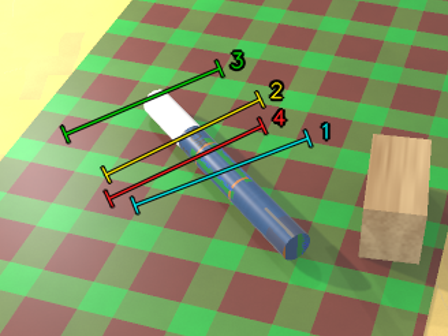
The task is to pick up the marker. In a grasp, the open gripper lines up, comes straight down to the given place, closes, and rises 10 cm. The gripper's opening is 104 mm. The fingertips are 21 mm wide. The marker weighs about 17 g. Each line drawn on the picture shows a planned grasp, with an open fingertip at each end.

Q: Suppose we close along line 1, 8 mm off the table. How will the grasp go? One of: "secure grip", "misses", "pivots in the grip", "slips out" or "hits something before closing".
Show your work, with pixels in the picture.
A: Open fingertips: [134, 205] and [308, 138]
Way in: clear.
The fingers overlap it by 8 mm from their tips.
Width at the pads: 16 mm
Once gripped, the pads press on it about 5° from head-on.
Weight: about 17 g
Center of mass: [219, 167], 3 mm horizontally from the middle of where it's gripped
The pads can hold that.
Answer: secure grip
